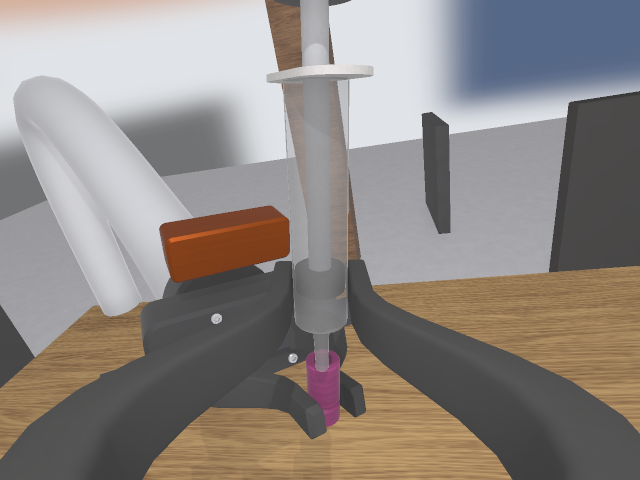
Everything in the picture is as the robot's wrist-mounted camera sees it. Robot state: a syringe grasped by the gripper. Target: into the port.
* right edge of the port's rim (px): [332, 359]
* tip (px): [322, 367]
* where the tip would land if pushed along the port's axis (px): [322, 376]
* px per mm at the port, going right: 3.2
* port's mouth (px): [322, 359]
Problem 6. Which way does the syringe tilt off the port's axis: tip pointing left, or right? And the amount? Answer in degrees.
0 degrees
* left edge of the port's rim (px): [312, 359]
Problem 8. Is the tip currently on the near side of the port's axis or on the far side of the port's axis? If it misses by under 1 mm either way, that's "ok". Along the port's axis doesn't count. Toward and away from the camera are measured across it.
near side
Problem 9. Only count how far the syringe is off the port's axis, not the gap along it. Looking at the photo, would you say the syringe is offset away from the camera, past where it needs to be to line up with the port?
No
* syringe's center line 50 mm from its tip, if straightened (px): [318, 197]
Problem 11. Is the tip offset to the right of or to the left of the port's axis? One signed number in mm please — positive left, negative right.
0.3
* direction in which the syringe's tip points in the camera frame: [0.02, 0.94, 0.35]
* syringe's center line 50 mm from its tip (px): [318, 197]
